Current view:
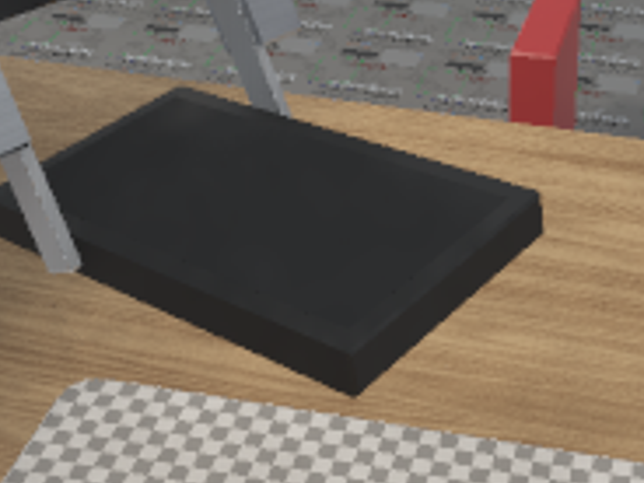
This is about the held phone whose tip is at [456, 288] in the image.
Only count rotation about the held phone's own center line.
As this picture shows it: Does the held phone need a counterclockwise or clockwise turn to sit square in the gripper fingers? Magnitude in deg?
Clockwise, 4.0°
